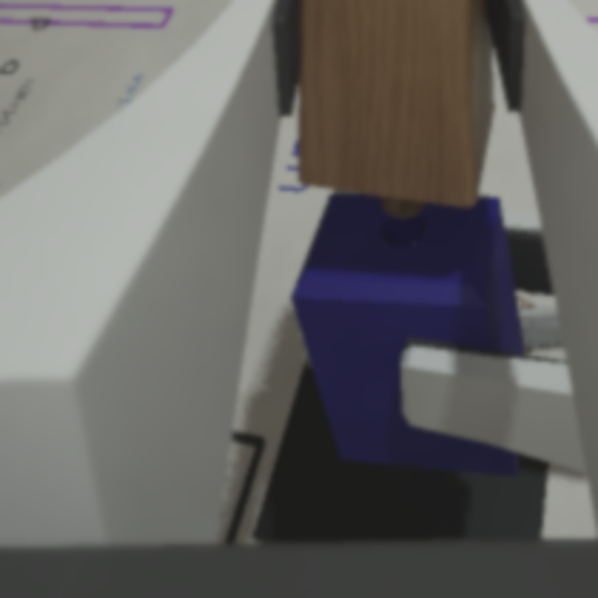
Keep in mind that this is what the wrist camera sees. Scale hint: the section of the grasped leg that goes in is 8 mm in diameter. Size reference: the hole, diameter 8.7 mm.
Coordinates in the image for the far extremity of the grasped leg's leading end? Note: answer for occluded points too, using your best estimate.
(399, 190)

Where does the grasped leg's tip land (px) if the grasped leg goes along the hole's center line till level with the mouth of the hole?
(410, 238)

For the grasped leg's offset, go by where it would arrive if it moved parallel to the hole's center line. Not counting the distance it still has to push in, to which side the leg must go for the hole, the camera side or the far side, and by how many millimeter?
To the far side, 3.0 mm.

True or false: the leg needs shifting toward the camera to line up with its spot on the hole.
False

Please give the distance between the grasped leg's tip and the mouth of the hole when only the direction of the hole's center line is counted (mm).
8.4 mm

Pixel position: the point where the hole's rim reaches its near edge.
(406, 244)

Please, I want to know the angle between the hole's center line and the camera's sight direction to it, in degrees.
46°

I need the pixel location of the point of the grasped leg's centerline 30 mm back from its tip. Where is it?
(400, 61)

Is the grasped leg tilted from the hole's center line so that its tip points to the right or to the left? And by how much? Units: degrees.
left, 10°

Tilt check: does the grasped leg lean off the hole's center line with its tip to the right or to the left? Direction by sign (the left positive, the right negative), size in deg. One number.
10

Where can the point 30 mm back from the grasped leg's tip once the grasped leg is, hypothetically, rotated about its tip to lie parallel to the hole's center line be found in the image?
(372, 69)

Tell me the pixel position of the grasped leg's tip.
(403, 204)

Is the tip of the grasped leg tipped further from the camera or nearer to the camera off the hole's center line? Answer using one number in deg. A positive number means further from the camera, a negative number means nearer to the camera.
-2

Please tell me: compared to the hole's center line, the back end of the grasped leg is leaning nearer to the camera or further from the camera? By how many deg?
further, 2°
